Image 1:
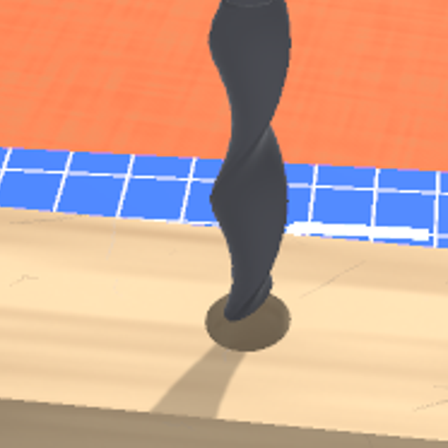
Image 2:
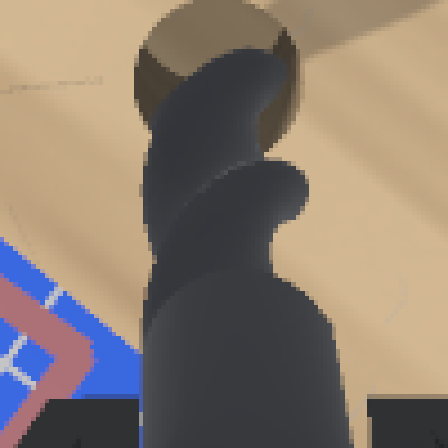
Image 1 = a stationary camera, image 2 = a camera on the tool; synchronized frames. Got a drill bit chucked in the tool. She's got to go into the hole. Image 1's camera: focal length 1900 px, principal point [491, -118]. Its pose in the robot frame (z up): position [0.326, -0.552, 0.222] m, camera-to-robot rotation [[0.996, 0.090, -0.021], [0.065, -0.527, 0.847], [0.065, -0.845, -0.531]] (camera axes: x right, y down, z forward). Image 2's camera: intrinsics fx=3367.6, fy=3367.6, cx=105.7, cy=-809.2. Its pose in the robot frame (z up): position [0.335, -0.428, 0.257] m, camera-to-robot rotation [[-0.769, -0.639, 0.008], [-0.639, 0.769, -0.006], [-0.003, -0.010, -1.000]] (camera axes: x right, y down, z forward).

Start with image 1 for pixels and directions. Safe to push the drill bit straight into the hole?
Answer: Yes. It's lined up and straight, so guide it straight in.
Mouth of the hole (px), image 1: [248, 320]
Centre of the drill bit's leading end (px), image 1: [248, 297]
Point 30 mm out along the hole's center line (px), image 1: [247, 119]
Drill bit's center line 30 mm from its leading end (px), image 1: [249, 90]
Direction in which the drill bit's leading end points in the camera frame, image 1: [-0.07, 0.85, 0.52]
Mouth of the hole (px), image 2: [218, 82]
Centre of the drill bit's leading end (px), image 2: [218, 98]
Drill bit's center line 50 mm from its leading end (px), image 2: [243, 413]
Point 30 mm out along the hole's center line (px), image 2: [237, 237]
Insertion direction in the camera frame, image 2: [0.00, 0.01, 1.00]
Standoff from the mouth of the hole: 3.6 mm
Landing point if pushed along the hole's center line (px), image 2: [216, 82]
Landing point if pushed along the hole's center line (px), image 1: [248, 319]
